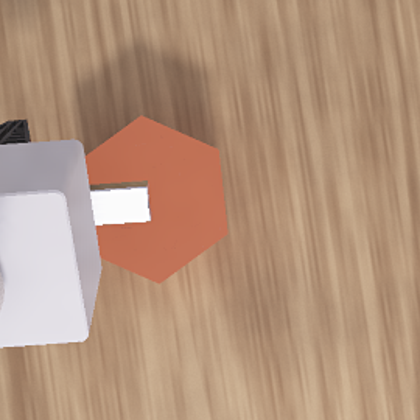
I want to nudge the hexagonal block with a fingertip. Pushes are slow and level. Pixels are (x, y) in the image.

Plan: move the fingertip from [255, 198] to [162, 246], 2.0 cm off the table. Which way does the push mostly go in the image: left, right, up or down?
left

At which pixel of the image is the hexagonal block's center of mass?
[153, 200]

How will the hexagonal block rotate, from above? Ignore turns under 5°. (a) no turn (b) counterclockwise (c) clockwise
c
